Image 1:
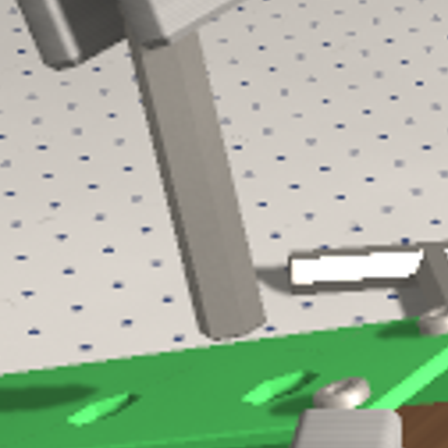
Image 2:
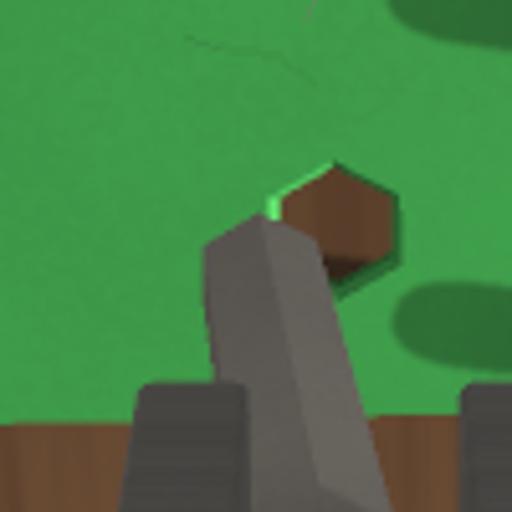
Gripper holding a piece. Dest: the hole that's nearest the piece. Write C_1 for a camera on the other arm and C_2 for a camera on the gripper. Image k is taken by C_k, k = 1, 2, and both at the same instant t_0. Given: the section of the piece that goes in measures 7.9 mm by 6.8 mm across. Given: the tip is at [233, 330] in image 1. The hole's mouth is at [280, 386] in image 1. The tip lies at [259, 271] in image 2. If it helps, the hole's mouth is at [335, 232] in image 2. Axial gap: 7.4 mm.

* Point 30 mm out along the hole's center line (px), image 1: [196, 141]
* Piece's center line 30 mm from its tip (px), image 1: [173, 80]

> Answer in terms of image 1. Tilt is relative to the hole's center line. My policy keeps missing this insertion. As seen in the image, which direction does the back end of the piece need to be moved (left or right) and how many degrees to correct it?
Left, 5 degrees

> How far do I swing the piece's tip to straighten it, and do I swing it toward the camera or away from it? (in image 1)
4°, toward the camera
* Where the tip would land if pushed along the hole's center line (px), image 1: [254, 388]
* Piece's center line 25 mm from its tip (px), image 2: [299, 462]

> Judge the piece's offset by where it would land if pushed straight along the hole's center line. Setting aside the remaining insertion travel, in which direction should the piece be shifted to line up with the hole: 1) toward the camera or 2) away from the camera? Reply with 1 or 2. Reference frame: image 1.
1

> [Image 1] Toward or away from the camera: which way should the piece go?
Toward the camera
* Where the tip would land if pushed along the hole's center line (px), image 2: [263, 225]
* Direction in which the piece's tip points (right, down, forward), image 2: [-0.12, -0.31, 0.94]

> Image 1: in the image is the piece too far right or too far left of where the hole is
too far left

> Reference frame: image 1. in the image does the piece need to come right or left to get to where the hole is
right
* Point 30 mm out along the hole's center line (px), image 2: [331, 453]
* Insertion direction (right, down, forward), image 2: [0.00, -0.32, 0.95]
